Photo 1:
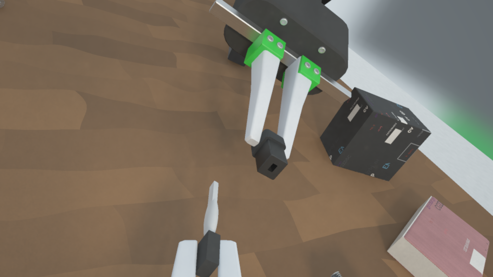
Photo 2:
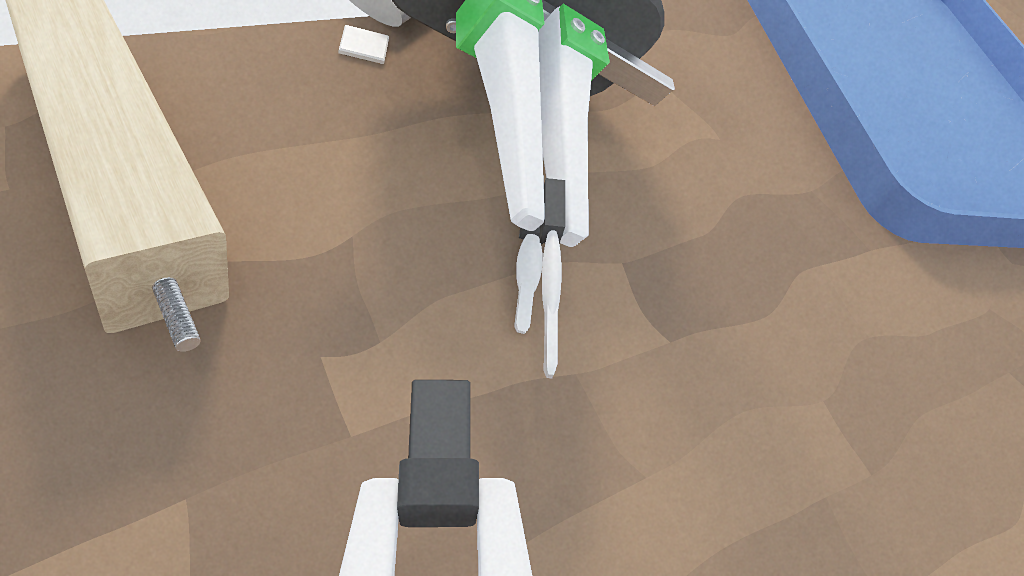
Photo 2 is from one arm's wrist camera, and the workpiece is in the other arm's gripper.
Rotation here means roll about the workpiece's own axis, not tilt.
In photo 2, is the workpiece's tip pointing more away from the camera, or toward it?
toward

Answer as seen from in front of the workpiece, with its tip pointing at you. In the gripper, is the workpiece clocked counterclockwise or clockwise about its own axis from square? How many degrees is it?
28.6° counterclockwise
